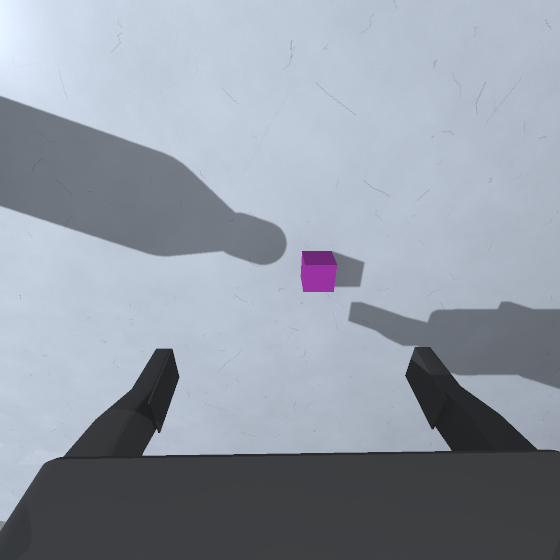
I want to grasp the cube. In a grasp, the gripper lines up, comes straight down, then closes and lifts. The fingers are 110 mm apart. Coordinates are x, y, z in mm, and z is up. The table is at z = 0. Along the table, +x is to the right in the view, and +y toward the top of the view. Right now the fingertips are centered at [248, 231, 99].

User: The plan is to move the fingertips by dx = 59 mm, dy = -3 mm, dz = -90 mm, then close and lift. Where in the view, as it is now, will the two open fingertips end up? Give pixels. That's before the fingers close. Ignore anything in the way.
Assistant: [291, 272] and [437, 272]

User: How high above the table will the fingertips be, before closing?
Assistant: 9 mm

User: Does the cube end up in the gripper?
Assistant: Yes.
